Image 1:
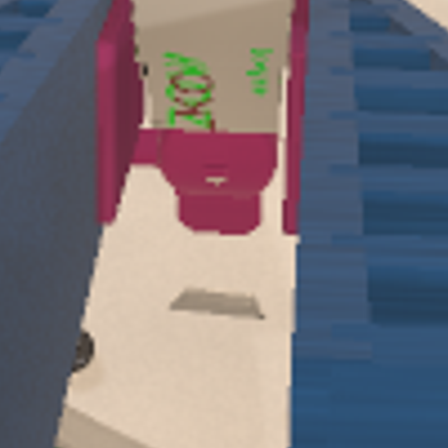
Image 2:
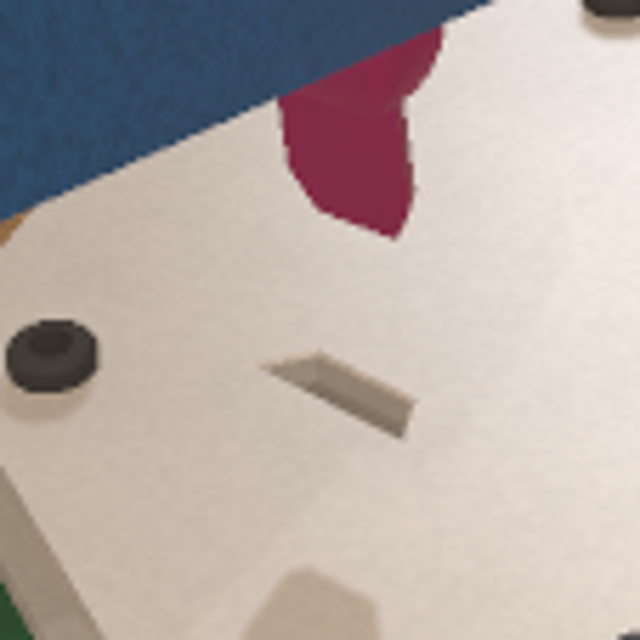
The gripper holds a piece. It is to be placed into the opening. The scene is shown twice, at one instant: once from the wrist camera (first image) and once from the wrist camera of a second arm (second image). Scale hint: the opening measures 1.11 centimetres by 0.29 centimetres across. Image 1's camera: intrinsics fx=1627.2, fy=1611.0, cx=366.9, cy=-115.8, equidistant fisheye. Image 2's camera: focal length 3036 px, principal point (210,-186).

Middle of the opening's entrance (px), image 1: (217,302)
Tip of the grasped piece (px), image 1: (220,229)
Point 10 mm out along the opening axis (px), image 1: (217,250)
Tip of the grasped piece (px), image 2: (363,221)
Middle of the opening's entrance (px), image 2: (345,387)
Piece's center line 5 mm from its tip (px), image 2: (353,149)
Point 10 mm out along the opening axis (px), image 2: (332,245)
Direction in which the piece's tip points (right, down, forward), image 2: [0.14, 0.88, 0.45]
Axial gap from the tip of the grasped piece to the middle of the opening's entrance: 1.0 cm
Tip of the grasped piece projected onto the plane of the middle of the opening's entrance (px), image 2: (375,365)
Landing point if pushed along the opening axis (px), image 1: (220,283)

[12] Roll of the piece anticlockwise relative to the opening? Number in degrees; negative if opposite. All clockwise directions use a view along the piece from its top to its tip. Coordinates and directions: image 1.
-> +3

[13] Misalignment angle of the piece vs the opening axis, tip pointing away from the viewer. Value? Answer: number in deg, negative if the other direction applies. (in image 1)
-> +2

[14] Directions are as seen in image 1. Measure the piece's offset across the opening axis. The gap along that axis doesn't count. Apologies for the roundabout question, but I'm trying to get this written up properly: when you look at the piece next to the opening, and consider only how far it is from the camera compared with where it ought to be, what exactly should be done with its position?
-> Move it closer to the camera
